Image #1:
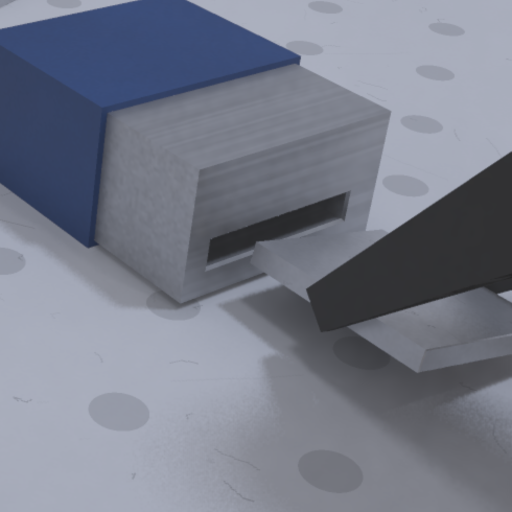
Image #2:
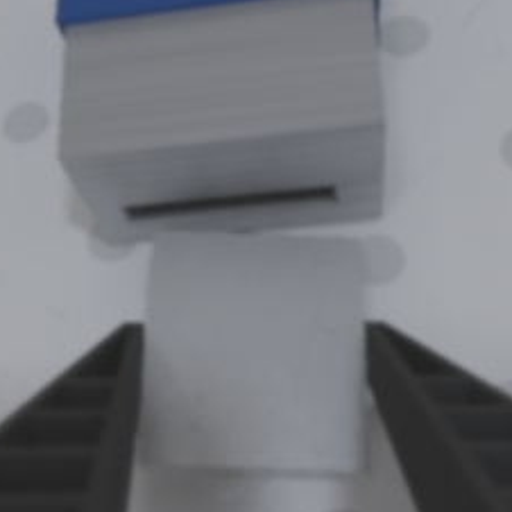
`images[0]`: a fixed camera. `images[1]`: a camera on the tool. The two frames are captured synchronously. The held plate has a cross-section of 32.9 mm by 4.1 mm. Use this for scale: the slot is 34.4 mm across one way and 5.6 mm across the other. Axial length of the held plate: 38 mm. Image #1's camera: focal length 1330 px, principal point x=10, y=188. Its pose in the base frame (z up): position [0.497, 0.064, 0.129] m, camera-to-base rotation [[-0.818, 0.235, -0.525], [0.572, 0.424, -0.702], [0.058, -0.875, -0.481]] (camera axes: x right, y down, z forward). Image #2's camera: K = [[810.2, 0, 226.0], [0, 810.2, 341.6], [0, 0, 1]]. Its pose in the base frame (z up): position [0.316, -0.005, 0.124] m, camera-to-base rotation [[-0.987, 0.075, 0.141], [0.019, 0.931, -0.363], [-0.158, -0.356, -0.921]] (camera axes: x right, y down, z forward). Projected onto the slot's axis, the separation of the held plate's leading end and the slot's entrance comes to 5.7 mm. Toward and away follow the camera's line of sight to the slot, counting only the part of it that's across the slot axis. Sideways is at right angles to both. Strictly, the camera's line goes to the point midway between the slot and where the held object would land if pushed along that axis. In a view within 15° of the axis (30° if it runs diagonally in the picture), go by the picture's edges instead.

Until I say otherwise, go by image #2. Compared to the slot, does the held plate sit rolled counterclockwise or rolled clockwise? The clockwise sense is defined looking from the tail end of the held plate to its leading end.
Clockwise
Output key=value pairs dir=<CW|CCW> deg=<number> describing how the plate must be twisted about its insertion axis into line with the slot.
dir=CCW deg=11
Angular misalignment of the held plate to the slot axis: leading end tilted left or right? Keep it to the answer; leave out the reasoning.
Right
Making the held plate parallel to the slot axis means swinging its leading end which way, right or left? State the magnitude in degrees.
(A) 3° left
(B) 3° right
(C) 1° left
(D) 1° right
A
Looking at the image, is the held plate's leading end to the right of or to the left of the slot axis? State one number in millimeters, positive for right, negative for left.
4.2
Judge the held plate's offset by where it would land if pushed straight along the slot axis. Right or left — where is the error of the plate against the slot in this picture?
Right
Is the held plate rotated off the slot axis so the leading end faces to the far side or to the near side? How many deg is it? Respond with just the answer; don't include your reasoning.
Far side, 2°
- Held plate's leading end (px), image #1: x=317, y=245
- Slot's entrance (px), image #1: x=280, y=229
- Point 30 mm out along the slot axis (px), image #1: x=410, y=310
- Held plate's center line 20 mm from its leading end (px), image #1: x=402, y=296
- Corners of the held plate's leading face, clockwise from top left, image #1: x=255, y=241, x=381, y=228, x=375, y=248, x=249, y=262
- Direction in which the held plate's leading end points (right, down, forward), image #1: [-0.54, -0.40, 0.74]
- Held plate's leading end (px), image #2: x=256, y=239
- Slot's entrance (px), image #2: x=229, y=206
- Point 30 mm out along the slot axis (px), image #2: x=233, y=381
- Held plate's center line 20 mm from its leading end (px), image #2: x=254, y=354
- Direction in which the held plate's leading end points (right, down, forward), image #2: [0.03, -0.92, 0.39]
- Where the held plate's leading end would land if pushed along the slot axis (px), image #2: x=255, y=208
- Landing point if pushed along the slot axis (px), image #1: x=294, y=230
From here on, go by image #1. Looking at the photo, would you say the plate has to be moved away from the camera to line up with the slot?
No
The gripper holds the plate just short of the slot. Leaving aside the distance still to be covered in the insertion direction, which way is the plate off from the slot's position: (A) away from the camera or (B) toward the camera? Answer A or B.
A
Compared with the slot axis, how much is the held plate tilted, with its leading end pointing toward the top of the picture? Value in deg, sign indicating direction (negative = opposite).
0
